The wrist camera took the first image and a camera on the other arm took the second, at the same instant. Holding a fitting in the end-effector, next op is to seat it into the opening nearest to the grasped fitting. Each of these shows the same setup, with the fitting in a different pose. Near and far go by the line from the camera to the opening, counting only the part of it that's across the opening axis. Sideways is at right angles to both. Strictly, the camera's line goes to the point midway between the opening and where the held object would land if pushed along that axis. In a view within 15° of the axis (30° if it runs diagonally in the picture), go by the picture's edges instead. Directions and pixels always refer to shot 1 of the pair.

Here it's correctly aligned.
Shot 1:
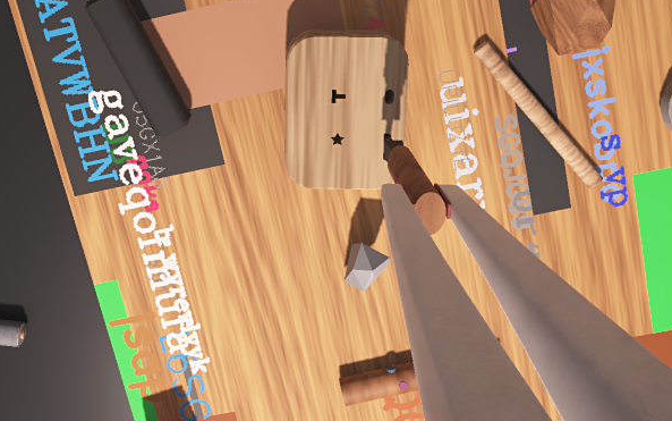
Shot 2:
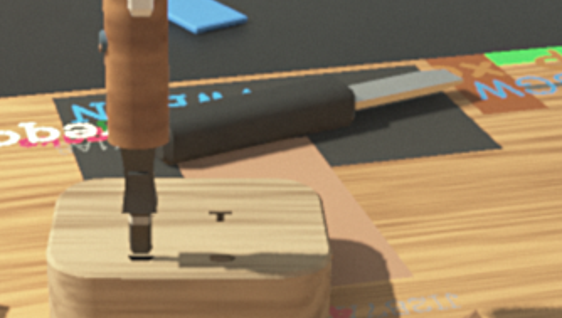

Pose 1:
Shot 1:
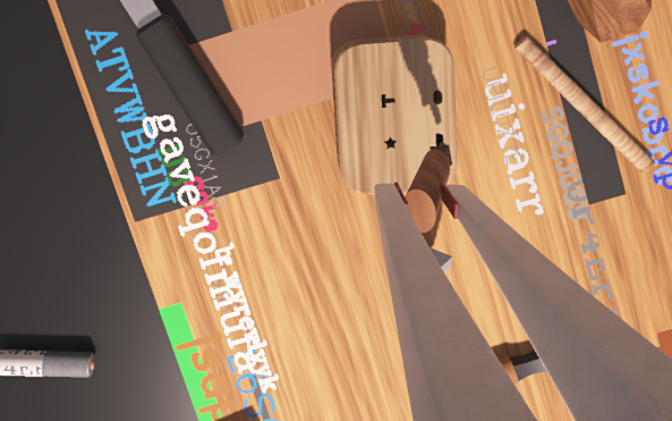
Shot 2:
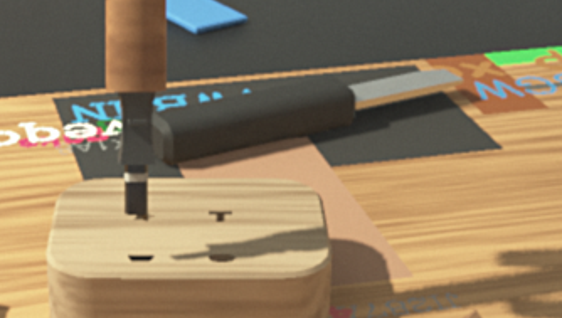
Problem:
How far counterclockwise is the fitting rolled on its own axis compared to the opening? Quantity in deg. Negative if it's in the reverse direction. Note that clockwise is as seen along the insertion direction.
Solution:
+7.2
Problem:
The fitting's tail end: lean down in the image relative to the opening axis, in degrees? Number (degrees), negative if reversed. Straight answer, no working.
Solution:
+1.1
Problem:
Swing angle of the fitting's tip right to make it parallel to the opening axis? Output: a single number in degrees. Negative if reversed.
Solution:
-19.1
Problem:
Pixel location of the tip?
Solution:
(443, 148)
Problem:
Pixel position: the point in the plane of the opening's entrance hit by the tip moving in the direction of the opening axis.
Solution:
(437, 142)

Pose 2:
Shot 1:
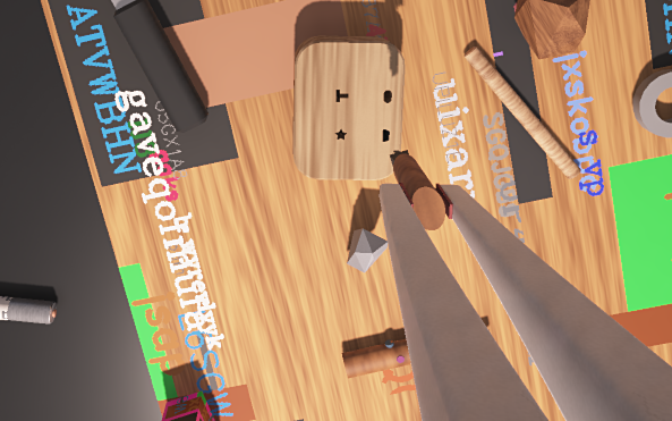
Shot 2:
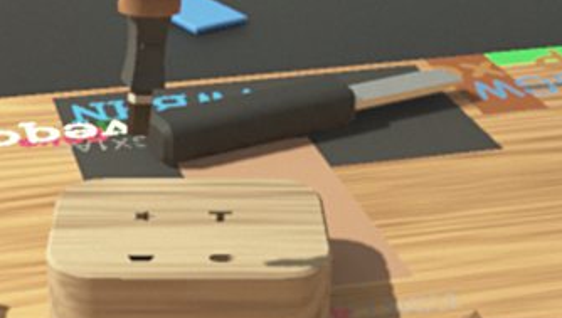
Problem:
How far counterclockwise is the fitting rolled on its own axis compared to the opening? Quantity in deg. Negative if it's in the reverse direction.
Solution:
+18.0
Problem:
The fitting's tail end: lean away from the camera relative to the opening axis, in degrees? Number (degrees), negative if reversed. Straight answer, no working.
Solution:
-6.6
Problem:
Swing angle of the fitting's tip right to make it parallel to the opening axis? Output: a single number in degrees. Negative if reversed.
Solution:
0.0
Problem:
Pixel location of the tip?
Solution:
(397, 155)
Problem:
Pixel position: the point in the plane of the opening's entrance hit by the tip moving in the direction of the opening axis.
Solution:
(386, 135)
